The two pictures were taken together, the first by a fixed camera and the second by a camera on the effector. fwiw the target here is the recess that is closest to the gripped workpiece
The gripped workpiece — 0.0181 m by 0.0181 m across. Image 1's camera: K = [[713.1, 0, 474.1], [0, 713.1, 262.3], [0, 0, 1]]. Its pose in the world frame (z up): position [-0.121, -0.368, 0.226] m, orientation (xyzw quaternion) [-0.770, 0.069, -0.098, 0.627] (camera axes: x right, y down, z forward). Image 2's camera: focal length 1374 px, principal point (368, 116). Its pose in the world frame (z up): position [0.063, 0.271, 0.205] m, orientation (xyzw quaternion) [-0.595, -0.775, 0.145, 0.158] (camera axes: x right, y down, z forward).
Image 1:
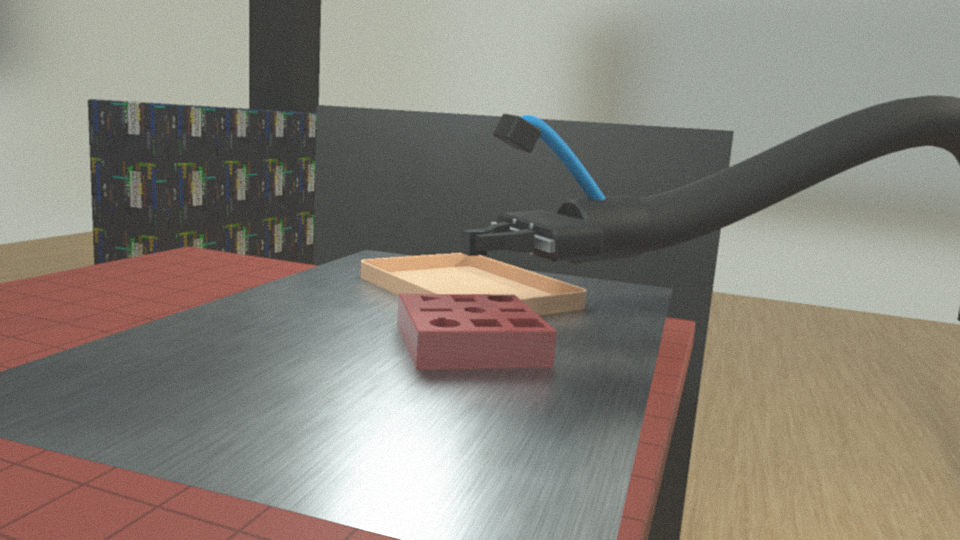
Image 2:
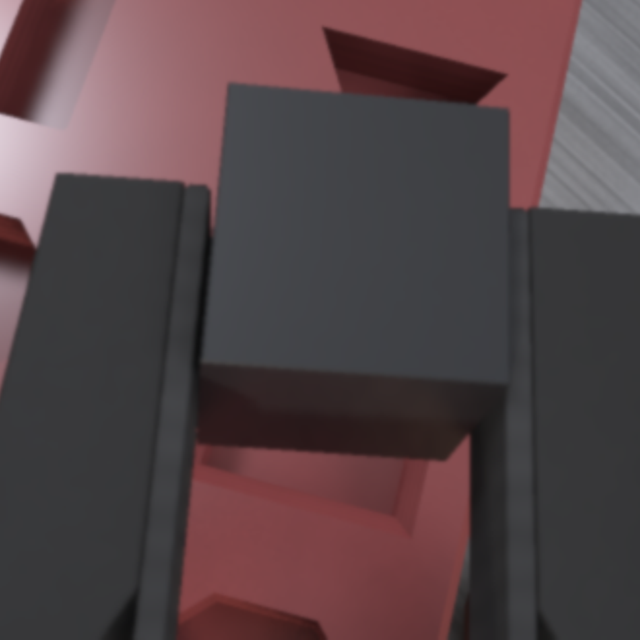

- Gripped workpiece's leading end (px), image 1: (473, 254)
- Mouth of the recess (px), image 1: (465, 298)
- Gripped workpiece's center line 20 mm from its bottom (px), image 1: (474, 233)
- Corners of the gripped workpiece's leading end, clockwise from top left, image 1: (461, 253), (478, 252), (486, 255), (469, 256)
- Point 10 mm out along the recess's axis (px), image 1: (465, 288)
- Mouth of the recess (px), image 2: (324, 389)
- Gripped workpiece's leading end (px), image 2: (328, 332)
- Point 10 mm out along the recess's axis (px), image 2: (328, 365)
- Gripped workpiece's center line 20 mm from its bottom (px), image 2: (360, 239)
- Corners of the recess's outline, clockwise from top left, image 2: (256, 272), (442, 321), (396, 514), (199, 460)
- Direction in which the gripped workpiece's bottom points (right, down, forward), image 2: [-0.12, 0.43, 0.89]
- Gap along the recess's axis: 42.7 mm
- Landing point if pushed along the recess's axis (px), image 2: (309, 443)
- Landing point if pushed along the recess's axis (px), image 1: (471, 298)

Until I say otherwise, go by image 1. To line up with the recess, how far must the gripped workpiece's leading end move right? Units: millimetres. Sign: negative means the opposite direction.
-5.7

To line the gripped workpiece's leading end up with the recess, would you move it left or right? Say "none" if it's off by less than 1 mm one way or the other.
Left

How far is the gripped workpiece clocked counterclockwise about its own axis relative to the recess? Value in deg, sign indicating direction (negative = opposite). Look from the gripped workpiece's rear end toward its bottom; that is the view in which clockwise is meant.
+12

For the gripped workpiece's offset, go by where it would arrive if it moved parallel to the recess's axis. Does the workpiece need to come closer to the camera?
Yes.

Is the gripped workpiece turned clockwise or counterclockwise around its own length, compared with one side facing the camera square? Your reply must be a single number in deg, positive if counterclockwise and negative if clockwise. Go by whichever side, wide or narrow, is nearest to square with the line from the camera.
+25

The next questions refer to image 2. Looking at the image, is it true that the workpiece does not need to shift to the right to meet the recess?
No

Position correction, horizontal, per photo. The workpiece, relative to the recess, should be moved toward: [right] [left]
Right
